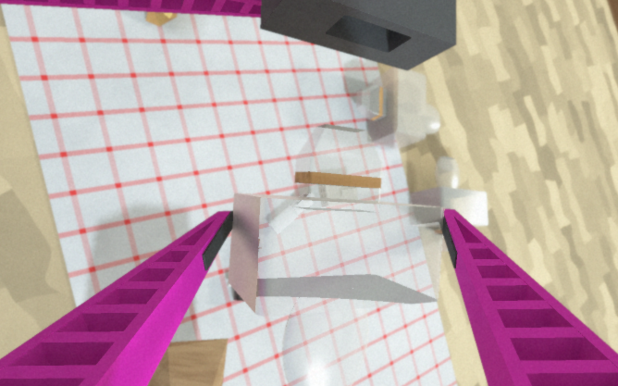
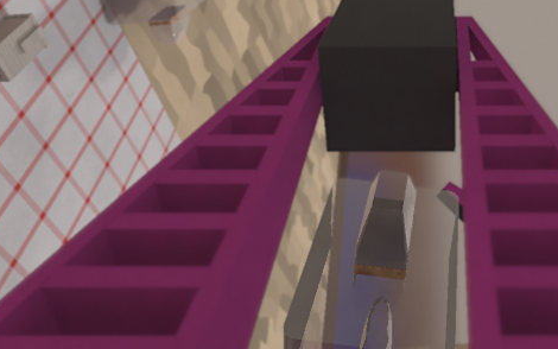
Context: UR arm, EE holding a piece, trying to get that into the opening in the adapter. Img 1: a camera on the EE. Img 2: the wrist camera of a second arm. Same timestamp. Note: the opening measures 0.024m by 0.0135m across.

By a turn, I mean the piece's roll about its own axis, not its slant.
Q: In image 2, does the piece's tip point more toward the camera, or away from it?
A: Toward
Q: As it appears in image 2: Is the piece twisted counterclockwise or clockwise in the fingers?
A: Counterclockwise
